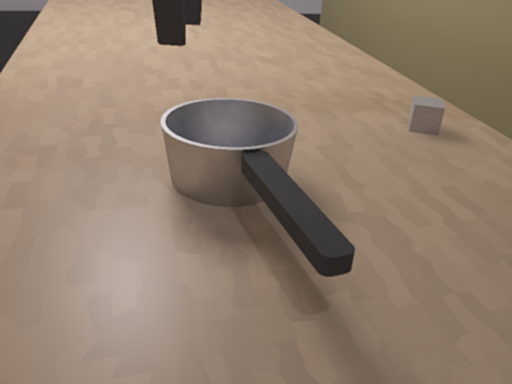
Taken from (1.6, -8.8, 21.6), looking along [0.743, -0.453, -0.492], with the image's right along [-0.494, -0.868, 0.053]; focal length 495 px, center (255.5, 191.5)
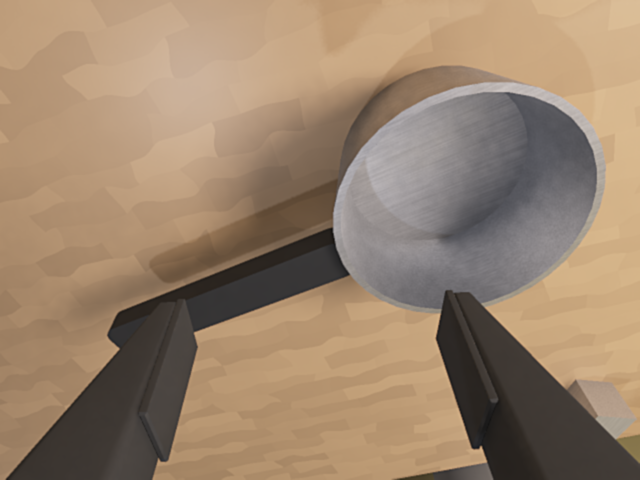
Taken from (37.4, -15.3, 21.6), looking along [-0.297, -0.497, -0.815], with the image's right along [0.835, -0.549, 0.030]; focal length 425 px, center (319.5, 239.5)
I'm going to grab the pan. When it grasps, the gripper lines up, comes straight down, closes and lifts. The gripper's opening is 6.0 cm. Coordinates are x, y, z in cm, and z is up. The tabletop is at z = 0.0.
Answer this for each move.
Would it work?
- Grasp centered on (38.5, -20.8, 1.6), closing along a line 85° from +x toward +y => Yes
